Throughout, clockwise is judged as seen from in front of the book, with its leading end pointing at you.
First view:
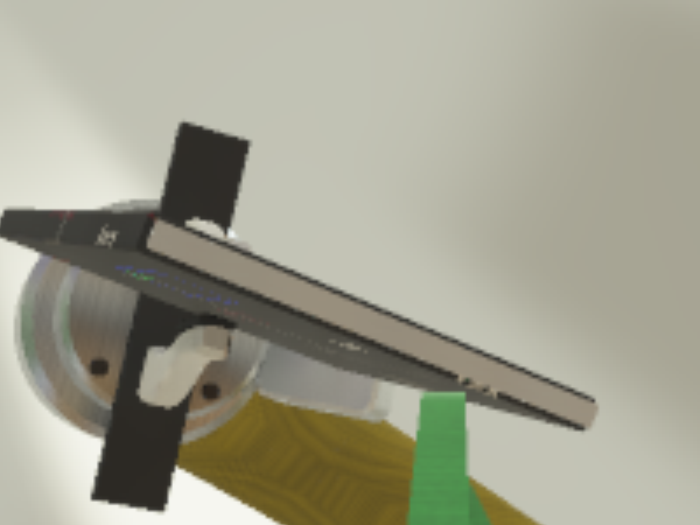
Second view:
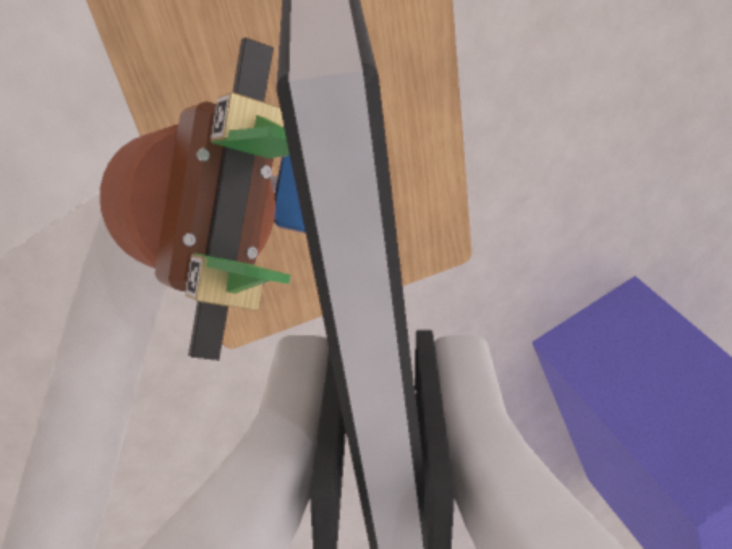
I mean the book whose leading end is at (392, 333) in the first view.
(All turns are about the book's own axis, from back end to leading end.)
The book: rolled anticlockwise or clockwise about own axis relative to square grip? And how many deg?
Clockwise, 7°
